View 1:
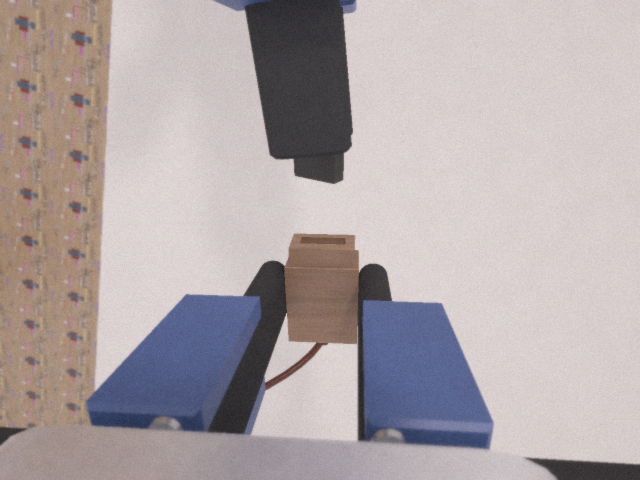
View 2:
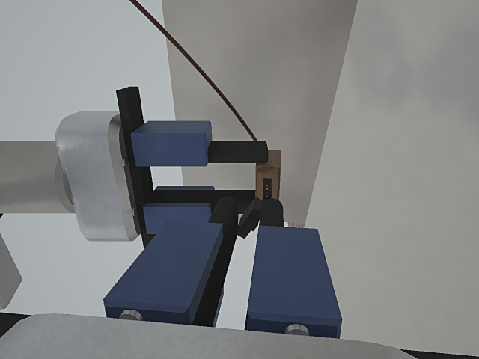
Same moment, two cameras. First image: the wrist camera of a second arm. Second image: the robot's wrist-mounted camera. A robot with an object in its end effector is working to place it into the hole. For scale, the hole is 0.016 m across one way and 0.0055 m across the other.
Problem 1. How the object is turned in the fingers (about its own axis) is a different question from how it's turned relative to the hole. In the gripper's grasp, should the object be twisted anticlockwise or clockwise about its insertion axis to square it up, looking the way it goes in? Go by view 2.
Anticlockwise

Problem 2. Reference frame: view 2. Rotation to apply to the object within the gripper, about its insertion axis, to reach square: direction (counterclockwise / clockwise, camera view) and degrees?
counterclockwise, 31°

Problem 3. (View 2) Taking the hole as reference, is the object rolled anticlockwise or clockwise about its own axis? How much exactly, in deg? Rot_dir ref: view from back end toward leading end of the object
Clockwise, 31°

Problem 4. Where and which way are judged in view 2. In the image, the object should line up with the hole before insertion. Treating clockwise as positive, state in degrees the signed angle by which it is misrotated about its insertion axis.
+31°
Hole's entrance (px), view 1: (322, 240)
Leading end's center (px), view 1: (318, 178)
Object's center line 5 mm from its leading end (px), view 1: (318, 162)
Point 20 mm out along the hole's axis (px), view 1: (322, 186)
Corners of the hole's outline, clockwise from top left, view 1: (301, 237), (345, 238), (345, 244), (299, 243)
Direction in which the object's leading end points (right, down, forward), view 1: [0.01, 0.90, 0.43]
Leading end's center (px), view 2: (252, 209)
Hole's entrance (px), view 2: (267, 190)
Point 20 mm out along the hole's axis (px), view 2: (265, 206)
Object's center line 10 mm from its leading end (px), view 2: (249, 219)
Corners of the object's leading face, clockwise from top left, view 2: (255, 196), (264, 201), (248, 221), (240, 217)
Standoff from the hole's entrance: 24.5 mm
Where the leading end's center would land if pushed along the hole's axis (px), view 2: (255, 189)
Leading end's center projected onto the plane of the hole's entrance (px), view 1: (319, 249)

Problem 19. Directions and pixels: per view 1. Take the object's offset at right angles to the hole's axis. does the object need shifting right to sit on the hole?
yes

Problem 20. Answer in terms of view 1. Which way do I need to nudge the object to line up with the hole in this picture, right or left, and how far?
Right, 1.2 mm
